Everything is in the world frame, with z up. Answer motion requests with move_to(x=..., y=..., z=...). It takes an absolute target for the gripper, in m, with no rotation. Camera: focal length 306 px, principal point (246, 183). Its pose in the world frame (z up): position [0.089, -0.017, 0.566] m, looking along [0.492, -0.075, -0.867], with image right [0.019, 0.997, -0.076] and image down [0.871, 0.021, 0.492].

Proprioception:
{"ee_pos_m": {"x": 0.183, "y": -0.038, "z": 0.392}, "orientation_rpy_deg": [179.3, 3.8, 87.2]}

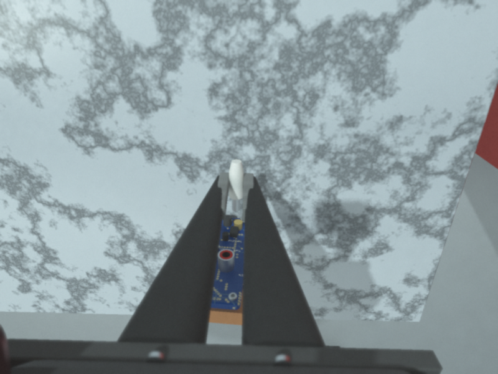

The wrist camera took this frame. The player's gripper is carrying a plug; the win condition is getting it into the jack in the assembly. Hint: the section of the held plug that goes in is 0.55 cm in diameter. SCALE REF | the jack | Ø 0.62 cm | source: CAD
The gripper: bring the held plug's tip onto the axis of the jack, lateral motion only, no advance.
move_to(x=0.183, y=-0.045, z=0.392)
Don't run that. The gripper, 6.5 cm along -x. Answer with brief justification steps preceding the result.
Now at {"x": 0.183, "y": -0.038, "z": 0.392}
Move by {"x": -0.065, "y": 0.000, "z": 0.000}
x: 0.183 - 0.065 = 0.118
y: -0.038 + 0.000 = -0.038
z: 0.392 + 0.000 = 0.392
Final answer: move_to(x=0.118, y=-0.038, z=0.392)
